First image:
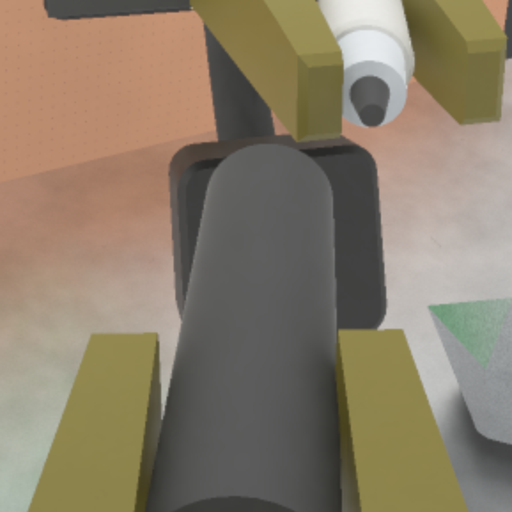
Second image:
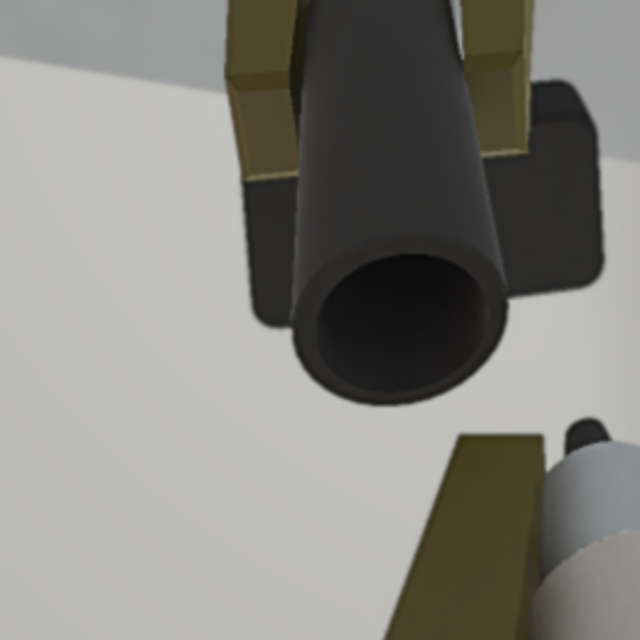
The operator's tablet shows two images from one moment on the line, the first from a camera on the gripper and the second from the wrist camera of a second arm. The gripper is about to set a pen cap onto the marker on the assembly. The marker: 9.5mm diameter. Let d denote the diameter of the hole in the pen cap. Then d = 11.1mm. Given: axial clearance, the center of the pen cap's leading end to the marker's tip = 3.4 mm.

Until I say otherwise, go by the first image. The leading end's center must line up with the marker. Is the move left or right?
Right
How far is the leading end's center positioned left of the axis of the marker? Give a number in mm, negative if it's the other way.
11.5
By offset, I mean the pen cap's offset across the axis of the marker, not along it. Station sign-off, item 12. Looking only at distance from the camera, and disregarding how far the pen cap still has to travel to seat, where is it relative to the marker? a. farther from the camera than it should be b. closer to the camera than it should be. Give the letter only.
a
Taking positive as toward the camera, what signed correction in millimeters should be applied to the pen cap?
+8.3 mm
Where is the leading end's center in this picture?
[269, 198]
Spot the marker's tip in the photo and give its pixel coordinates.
[372, 115]
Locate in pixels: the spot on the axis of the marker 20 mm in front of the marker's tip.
[384, 223]
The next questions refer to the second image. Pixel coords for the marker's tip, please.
[585, 434]
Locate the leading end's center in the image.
[402, 324]
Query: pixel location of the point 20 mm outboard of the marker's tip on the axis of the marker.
[540, 249]
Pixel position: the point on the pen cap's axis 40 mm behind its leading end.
[381, 39]
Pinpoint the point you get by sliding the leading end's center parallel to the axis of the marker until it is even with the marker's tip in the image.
[405, 361]
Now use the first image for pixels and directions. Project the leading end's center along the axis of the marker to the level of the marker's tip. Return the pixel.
[271, 181]
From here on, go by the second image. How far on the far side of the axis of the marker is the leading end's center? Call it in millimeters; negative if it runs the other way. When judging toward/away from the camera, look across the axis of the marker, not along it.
-9.5
